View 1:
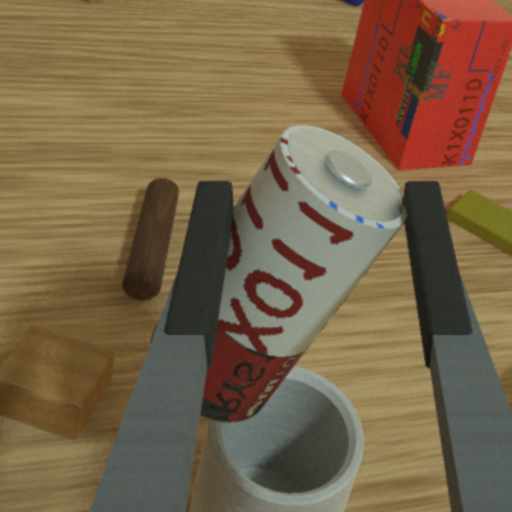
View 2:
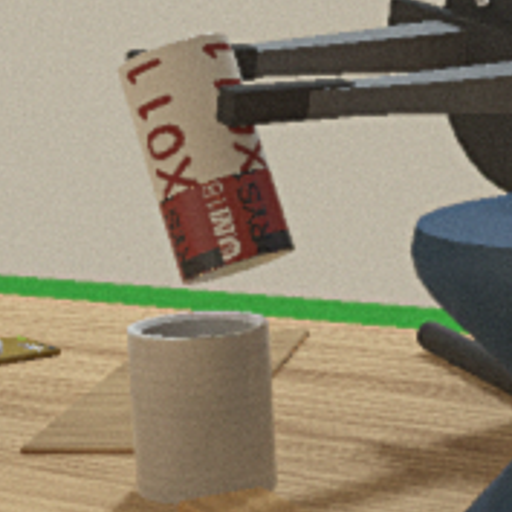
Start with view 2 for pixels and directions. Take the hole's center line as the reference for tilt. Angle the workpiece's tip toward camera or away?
away

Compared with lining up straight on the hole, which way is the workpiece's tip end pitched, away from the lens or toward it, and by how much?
Toward the lens, 15°

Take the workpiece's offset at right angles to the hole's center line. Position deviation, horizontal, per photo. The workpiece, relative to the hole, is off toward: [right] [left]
Right

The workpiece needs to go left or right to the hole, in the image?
Left

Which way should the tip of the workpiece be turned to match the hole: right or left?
Left

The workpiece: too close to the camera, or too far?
Too close

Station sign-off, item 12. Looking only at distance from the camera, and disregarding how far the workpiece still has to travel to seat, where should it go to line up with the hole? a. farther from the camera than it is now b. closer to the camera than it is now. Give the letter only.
a
